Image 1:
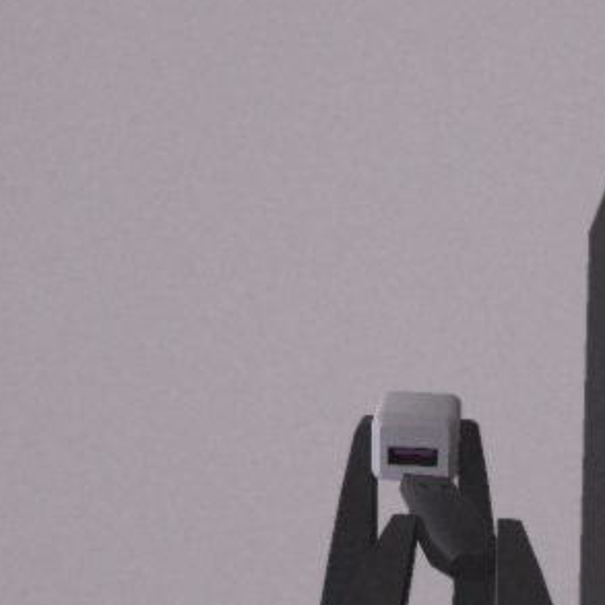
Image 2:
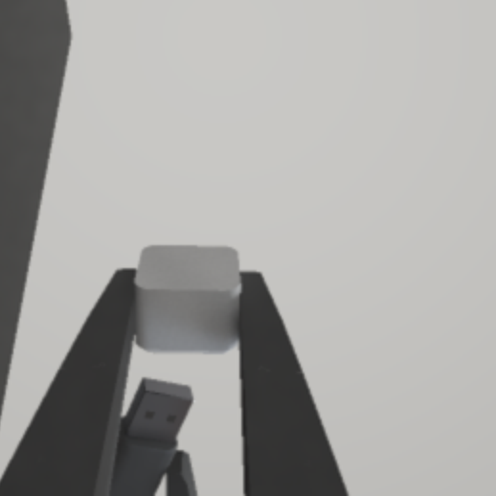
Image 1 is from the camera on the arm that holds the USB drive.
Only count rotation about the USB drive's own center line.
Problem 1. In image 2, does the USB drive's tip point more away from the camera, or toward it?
Toward

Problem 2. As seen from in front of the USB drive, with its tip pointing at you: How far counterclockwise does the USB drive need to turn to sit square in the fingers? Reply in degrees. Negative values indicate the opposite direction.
-14.5

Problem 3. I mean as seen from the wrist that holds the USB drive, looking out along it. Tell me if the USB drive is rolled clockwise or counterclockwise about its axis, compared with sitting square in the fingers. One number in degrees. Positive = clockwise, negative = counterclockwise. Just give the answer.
14.5
